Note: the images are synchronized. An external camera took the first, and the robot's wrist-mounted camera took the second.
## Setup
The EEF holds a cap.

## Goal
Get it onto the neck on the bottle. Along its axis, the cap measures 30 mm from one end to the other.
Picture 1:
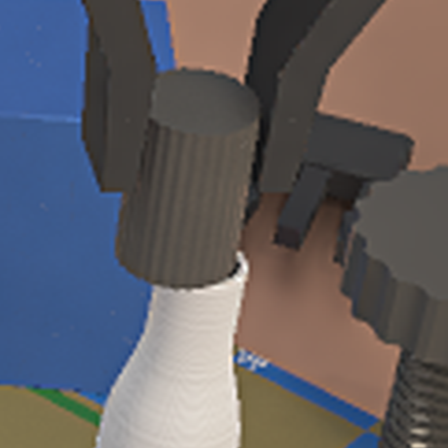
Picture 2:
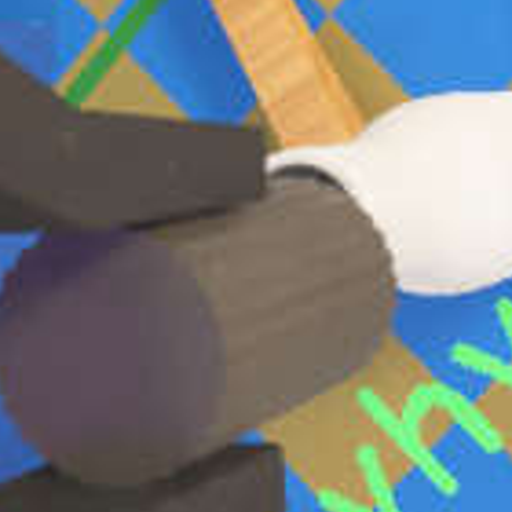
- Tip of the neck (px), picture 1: (204, 260)
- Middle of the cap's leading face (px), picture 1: (174, 254)
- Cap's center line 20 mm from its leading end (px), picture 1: (190, 154)
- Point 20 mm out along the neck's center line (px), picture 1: (224, 159)
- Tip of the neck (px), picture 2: (300, 226)
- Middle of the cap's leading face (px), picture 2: (299, 283)
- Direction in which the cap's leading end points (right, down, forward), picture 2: [0.29, -0.10, 0.95]
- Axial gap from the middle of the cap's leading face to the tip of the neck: 1 mm
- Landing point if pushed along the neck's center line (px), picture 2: (305, 281)
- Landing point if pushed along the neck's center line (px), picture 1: (173, 261)
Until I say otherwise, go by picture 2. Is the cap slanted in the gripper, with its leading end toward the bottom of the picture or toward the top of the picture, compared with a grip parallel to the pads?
Up
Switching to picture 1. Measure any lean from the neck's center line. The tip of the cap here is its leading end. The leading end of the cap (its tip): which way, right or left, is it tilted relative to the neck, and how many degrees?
Right, 2°
